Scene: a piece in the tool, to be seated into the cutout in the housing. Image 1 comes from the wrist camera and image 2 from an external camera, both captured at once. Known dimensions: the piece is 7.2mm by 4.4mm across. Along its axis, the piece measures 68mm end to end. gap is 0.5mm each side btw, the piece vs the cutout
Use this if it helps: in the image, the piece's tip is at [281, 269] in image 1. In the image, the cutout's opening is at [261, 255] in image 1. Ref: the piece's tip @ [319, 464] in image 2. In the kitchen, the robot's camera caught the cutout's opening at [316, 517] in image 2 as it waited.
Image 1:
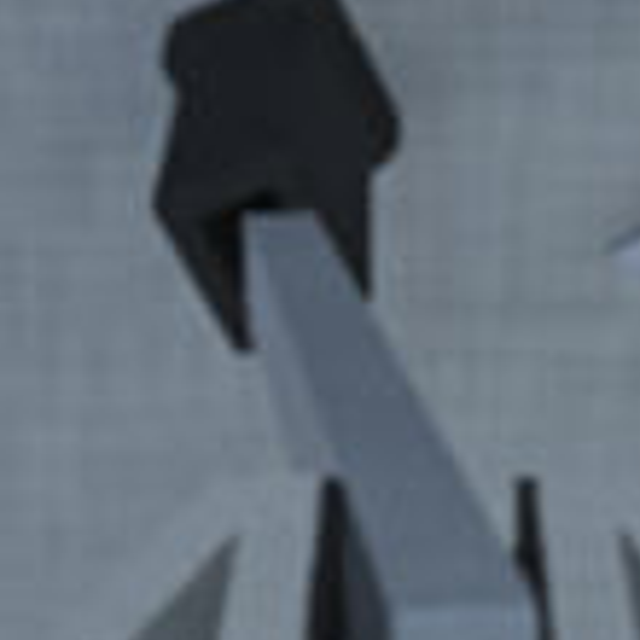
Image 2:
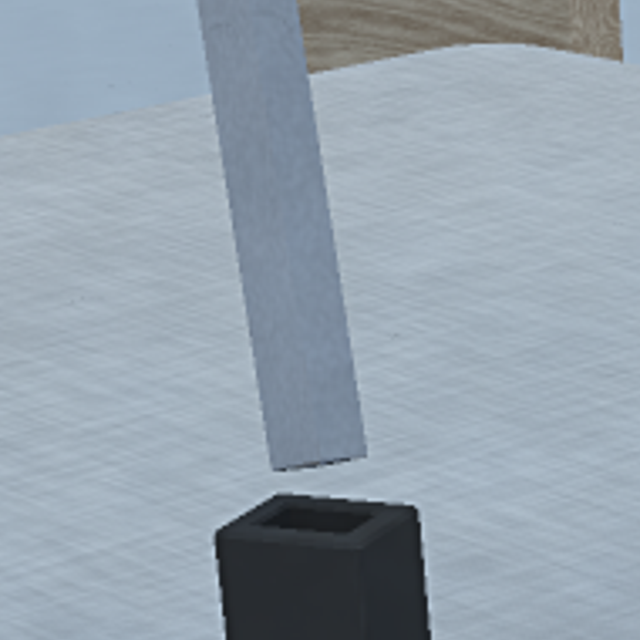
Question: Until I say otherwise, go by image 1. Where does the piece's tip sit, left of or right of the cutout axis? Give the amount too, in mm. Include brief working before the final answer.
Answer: Tip at [281, 269], cutout at [261, 255]
Gap along the axis ≈ 3.8 mm
Pushed straight in, it lands at [284, 241]
Its miss has a component of 20.9 px right
Scale that way ≈ 15.18 px/mm
Offset = 20.9 / 15.18 = 1.4 mm
Answer: 1.4 mm right
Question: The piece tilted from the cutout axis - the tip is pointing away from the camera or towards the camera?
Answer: away
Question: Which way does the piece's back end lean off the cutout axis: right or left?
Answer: right
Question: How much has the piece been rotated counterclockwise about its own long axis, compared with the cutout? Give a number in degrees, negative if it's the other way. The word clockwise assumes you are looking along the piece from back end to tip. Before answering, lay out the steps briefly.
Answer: Across its tip, its midline runs from [247, 271] to [315, 267]
Matched to the cutout, that would run from [250, 285] to [311, 253]
So it's rolled about 25° clockwise
Answer: -25
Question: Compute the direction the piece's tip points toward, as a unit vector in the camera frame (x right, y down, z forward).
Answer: [-0.16, -0.10, 0.98]
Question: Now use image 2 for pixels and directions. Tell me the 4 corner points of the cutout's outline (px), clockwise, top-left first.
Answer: [253, 524], [288, 503], [378, 511], [345, 532]
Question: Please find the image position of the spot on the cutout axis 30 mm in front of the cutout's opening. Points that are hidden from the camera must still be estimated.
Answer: [276, 138]
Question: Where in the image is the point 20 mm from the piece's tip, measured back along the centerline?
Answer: [279, 210]
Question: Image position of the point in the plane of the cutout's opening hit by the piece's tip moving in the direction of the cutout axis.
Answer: [324, 510]
